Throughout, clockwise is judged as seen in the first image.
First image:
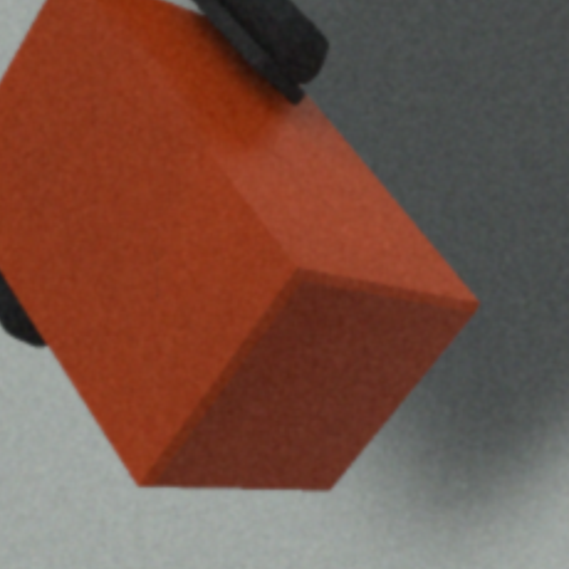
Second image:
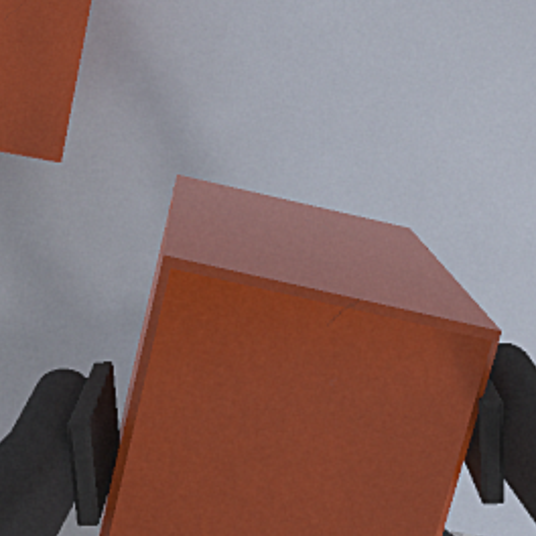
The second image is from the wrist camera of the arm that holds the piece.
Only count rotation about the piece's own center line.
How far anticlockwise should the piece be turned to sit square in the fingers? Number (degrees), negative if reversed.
-17
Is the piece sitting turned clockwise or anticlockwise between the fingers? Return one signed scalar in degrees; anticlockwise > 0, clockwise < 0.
17
